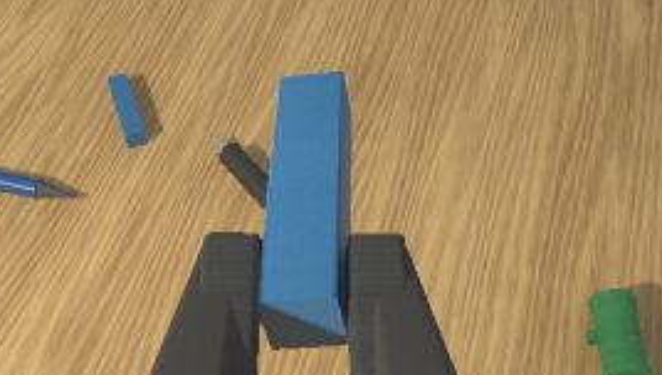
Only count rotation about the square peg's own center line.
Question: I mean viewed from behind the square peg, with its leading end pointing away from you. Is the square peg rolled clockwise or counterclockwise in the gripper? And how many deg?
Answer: counterclockwise, 10 degrees

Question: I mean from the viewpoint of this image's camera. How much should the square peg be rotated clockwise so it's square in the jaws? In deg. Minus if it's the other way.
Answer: 10
